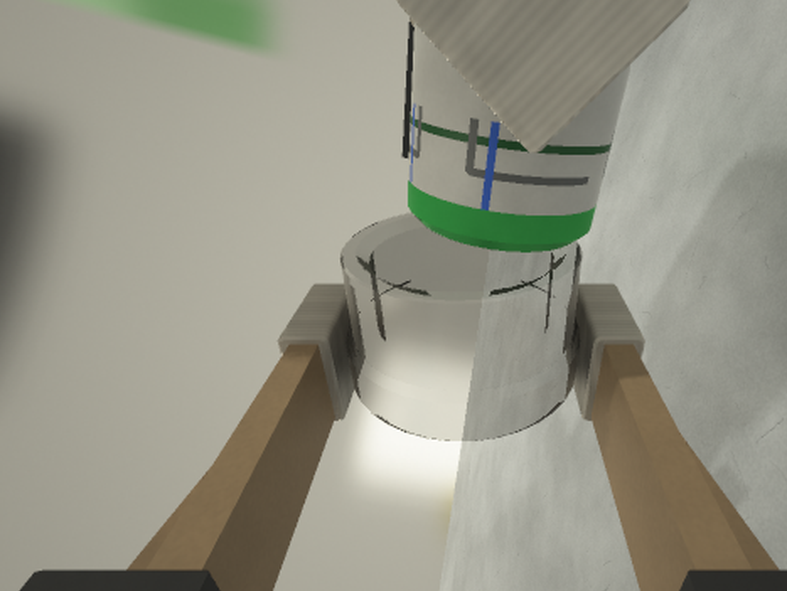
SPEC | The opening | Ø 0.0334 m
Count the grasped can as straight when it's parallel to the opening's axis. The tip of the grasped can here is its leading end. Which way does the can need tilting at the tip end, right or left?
Right
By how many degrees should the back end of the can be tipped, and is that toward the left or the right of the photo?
7°, toward the left.
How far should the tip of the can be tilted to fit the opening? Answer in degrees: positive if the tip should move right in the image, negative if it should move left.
+7°
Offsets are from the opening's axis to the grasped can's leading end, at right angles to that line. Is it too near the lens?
Yes
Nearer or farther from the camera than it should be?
nearer
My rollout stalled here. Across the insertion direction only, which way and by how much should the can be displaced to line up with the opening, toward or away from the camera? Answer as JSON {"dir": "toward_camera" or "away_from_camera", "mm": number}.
{"dir": "away_from_camera", "mm": 3.9}
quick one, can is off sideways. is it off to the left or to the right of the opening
to the right
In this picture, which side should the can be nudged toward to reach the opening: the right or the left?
It should be nudged toward the left.
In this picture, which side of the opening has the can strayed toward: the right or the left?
It has strayed toward the right.
